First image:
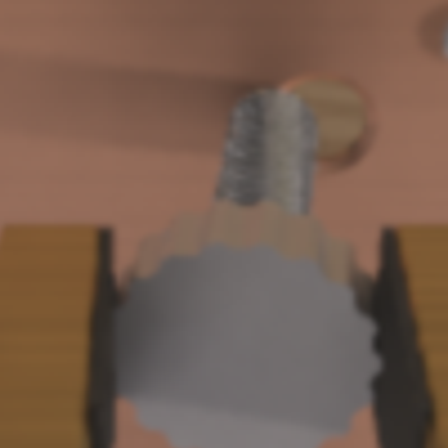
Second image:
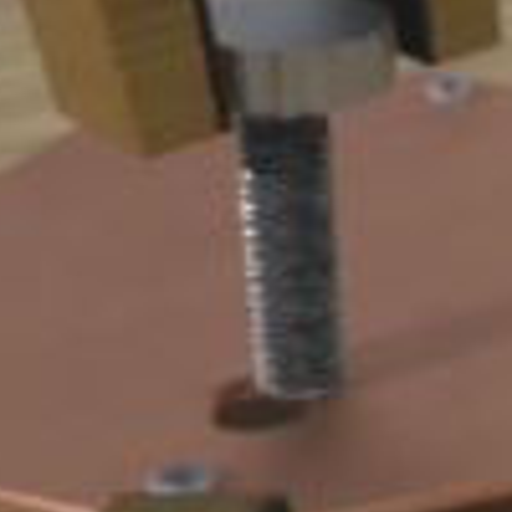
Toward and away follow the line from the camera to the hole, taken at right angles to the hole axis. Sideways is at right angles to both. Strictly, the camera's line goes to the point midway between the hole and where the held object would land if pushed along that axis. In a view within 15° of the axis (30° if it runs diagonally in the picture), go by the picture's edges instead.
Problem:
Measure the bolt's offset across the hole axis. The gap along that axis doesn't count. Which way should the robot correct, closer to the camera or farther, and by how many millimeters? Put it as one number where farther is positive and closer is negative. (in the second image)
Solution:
-2 mm

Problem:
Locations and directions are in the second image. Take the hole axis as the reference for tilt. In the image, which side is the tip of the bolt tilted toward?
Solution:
Left

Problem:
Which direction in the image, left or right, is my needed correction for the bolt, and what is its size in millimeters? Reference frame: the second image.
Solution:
Left, 4 mm

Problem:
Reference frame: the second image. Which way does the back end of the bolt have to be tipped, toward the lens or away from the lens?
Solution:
Toward the lens
